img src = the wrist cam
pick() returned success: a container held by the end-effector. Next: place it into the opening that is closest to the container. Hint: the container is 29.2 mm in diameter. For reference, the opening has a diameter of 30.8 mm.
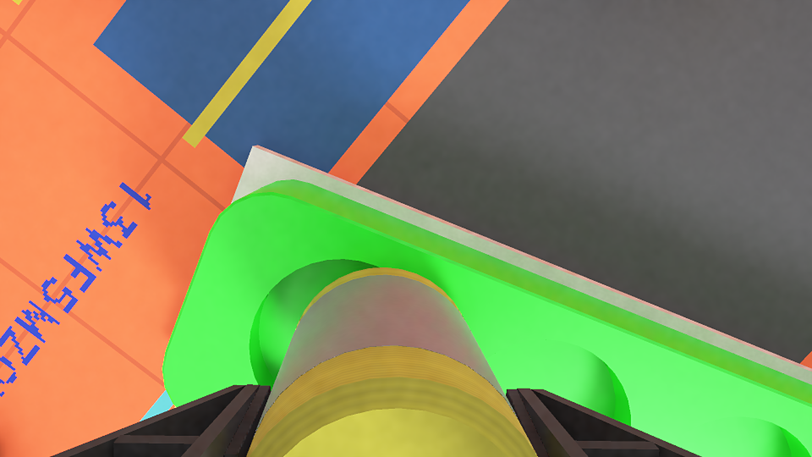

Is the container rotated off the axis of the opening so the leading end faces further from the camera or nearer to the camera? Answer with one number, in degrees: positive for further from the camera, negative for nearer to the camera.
2
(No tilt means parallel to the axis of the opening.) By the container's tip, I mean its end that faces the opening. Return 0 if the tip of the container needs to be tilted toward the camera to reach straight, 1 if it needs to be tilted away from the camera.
0
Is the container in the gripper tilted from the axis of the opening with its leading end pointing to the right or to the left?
left
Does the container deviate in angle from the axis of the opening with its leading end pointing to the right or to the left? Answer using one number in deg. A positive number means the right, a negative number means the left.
-2
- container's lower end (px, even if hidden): (381, 352)
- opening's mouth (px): (341, 349)
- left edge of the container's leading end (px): (306, 342)
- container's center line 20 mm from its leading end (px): (384, 397)
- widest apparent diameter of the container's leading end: 152 px
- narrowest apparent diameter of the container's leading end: 146 px
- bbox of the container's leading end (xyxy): [305, 277, 457, 424]
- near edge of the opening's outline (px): (353, 260)
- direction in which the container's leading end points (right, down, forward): [-0.05, -0.12, 0.99]
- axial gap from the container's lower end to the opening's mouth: 1 mm
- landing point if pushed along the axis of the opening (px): (381, 350)
